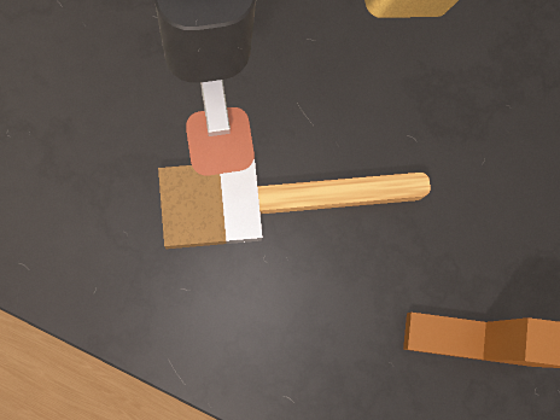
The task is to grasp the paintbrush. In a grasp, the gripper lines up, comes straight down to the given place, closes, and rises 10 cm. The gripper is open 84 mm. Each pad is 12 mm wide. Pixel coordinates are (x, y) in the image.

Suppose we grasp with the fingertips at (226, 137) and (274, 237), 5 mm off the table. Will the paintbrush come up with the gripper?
Yes
